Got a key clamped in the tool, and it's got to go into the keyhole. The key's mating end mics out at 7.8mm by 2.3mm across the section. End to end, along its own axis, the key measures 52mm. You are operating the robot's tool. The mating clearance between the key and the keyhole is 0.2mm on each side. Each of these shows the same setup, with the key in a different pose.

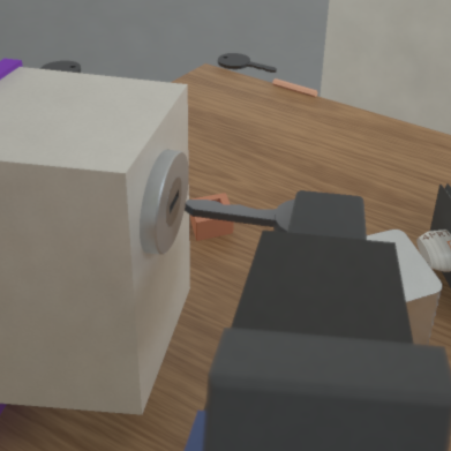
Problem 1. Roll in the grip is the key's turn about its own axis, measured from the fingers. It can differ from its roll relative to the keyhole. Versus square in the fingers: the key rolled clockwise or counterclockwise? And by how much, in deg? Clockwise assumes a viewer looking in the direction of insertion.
0 deg
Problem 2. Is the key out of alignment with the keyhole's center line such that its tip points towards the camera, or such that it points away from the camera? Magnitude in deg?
2 deg towards
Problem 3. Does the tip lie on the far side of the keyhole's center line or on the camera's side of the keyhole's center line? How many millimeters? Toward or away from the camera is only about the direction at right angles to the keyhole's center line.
2 mm to the far side
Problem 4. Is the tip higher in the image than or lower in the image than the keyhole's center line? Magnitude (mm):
1 mm lower
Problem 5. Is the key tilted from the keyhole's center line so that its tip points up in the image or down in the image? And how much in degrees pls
2 deg up
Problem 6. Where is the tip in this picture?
[186, 205]

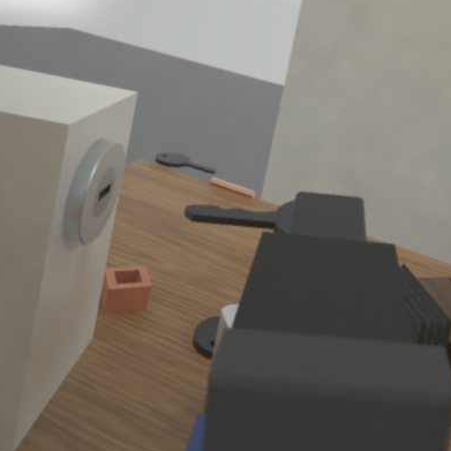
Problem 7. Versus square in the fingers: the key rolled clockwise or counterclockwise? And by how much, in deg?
1 deg counterclockwise
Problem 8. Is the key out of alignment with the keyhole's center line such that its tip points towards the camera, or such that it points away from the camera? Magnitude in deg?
4 deg away
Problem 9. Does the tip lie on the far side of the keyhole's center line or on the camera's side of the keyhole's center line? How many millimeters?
5 mm to the far side
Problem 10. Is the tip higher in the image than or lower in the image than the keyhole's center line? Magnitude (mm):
1 mm lower
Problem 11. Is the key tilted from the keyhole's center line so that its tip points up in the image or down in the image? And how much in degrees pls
5 deg down
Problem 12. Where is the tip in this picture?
[185, 210]

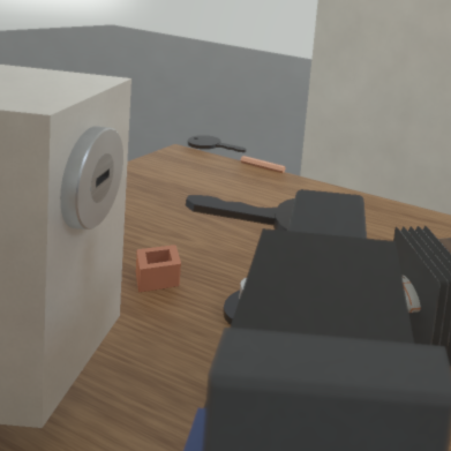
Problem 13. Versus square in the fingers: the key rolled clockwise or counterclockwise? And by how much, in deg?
0 deg
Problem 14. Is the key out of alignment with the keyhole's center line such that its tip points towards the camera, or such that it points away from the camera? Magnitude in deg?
3 deg towards
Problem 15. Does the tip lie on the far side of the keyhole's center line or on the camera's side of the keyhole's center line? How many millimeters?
2 mm to the far side
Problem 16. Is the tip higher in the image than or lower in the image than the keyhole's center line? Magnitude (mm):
4 mm lower
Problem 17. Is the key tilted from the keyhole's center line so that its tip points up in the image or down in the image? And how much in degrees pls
4 deg up
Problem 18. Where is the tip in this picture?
[186, 200]

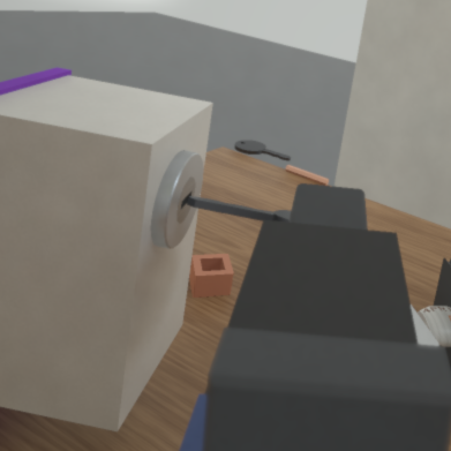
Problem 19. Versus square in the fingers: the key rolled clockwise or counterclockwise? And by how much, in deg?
19 deg clockwise
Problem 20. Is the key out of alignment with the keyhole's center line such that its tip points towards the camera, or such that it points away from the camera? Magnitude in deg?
0 deg
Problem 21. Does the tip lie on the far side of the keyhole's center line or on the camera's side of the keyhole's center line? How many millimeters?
3 mm to the camera's side
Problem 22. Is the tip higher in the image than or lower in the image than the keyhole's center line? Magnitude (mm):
0 mm
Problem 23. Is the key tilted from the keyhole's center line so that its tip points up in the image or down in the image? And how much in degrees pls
0 deg
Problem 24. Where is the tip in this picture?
[189, 200]

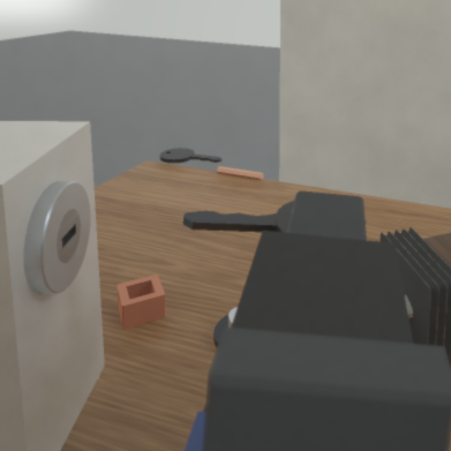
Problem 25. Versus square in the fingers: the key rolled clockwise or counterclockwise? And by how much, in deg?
2 deg counterclockwise
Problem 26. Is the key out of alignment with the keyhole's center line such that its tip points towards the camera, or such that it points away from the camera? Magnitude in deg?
3 deg towards
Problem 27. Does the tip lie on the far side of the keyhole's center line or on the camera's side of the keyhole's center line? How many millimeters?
4 mm to the far side
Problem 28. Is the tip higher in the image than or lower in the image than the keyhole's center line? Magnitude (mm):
4 mm higher
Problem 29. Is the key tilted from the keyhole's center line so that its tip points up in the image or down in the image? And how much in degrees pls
3 deg up
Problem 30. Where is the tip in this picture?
[184, 218]

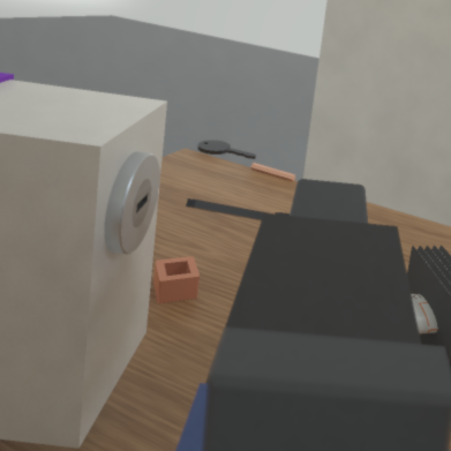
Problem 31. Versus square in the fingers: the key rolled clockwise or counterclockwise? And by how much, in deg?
30 deg clockwise
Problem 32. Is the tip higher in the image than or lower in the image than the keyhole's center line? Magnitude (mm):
2 mm higher
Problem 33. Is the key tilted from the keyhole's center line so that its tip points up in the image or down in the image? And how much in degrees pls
3 deg up
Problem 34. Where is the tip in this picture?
[187, 202]

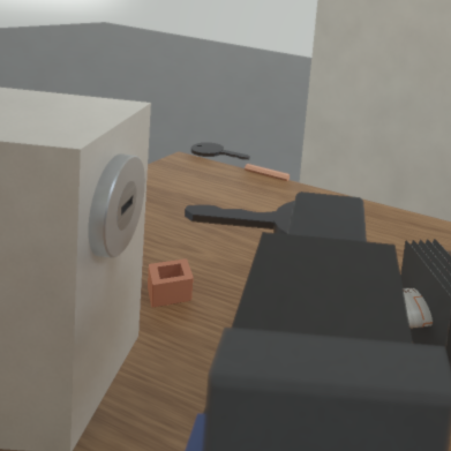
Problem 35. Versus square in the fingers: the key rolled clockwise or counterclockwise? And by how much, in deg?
0 deg
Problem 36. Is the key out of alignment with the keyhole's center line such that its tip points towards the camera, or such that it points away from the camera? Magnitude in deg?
0 deg
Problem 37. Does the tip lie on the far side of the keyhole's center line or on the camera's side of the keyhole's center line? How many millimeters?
0 mm
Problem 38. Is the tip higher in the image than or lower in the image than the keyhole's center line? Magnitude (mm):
0 mm
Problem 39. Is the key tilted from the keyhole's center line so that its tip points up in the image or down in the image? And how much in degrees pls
0 deg
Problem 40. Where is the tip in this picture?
[185, 210]

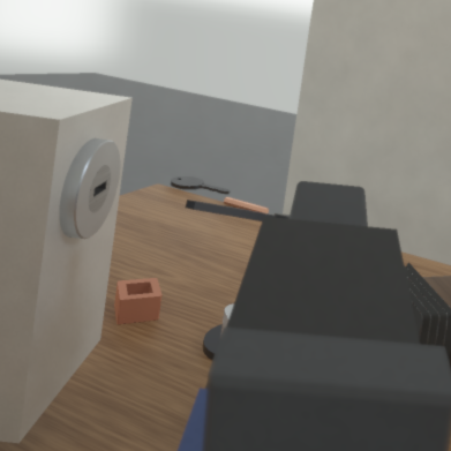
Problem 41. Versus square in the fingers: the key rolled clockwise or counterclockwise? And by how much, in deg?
25 deg clockwise
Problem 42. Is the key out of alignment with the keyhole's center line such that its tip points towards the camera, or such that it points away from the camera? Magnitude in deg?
1 deg towards
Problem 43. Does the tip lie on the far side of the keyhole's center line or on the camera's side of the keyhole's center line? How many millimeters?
3 mm to the camera's side
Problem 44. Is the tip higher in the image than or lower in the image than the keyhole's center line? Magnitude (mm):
1 mm lower
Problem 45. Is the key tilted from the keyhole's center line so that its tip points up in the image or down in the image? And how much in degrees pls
2 deg up
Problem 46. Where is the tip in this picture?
[186, 203]
